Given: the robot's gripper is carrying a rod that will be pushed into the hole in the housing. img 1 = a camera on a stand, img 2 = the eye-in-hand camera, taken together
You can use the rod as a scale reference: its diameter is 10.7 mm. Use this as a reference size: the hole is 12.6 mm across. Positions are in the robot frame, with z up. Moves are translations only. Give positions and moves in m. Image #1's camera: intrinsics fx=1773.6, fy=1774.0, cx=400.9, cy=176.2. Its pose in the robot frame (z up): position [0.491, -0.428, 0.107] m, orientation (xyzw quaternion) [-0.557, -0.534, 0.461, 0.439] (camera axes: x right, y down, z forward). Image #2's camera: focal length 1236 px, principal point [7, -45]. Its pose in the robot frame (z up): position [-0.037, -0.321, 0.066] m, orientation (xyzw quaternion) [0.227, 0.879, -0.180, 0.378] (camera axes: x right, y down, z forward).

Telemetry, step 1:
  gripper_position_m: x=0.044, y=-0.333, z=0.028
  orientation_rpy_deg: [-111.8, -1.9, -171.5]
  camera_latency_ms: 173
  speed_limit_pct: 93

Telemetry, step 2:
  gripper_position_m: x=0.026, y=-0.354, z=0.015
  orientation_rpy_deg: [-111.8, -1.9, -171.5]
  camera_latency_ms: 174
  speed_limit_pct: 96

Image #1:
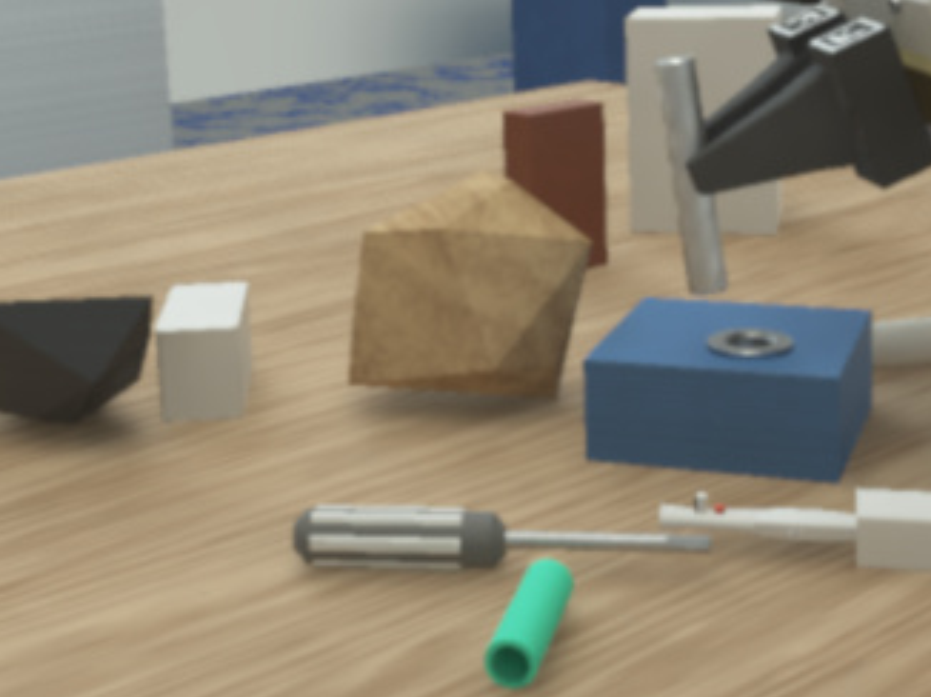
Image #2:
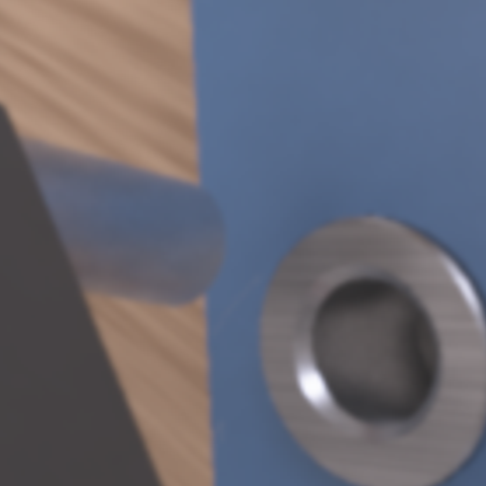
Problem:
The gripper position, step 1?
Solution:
x=0.044, y=-0.333, z=0.028

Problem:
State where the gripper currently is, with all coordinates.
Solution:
x=0.026, y=-0.354, z=0.015

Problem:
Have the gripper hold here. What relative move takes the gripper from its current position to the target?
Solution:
x=0.000, y=0.000, z=0.000
